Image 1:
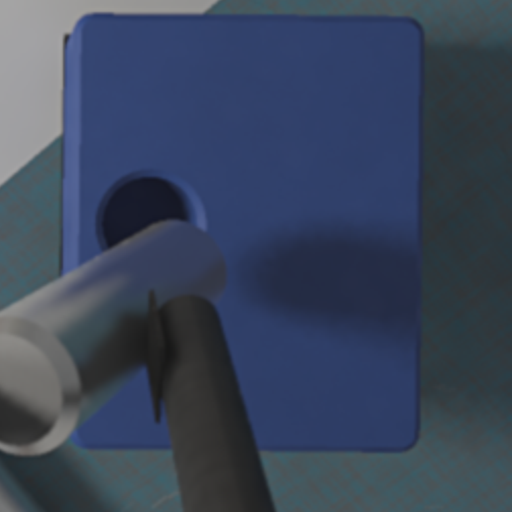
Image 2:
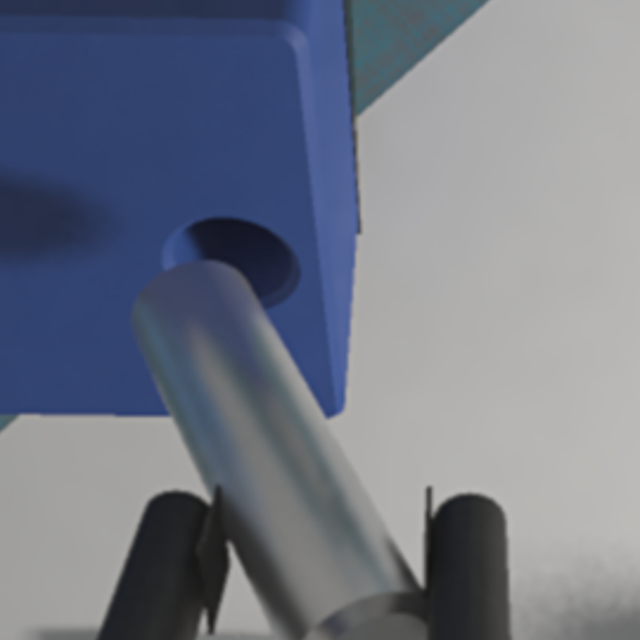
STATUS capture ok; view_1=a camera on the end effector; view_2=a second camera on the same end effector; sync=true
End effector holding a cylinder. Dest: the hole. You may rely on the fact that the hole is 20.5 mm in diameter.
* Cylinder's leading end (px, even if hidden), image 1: [180, 268]
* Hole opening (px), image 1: [150, 224]
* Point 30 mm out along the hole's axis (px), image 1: [168, 236]
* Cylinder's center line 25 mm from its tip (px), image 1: [136, 299]
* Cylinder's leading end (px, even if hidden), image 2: [188, 306]
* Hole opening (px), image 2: [231, 266]
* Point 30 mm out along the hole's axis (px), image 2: [212, 406]
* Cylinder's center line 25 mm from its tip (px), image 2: [240, 405]
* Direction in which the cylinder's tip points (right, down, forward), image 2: [-0.43, -0.70, 0.57]
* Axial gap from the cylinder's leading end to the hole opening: 16 mm
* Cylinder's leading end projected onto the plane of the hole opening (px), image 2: [199, 235]
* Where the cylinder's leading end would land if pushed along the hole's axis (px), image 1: [170, 260]

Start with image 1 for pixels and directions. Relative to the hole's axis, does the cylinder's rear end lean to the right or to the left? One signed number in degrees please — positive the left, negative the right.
+25.9

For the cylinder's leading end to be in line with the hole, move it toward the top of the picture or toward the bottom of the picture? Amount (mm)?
8 mm up

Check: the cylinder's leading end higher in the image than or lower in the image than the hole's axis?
Lower

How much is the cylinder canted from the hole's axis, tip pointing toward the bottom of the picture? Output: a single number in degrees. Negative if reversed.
-7.3

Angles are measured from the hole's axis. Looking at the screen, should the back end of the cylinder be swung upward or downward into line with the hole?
upward

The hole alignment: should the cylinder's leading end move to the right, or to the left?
Left

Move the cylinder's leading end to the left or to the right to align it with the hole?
Left

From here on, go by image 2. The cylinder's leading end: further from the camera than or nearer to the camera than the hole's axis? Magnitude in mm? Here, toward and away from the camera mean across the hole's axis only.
6 mm nearer
